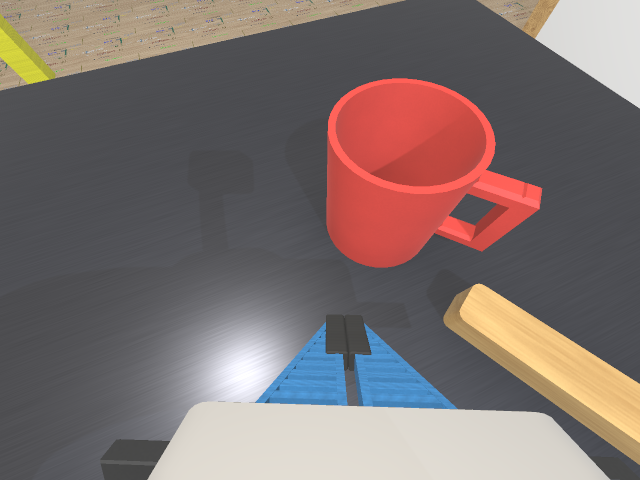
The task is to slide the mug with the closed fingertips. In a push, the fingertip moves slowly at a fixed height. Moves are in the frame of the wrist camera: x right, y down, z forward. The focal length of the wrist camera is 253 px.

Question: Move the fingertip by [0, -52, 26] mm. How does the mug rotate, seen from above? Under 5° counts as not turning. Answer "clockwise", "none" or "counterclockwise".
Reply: clockwise

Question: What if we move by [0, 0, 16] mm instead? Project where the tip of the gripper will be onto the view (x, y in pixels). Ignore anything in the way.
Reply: [341, 312]
